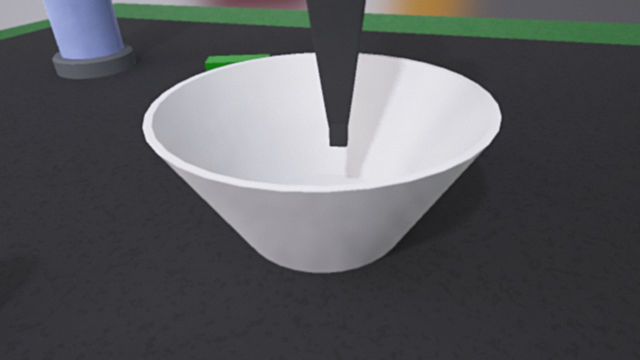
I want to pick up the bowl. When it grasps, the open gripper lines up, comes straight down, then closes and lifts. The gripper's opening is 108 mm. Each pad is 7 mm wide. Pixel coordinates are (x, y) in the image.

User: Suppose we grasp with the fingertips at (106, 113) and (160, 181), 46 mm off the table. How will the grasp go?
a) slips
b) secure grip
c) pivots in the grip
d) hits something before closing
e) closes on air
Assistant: d
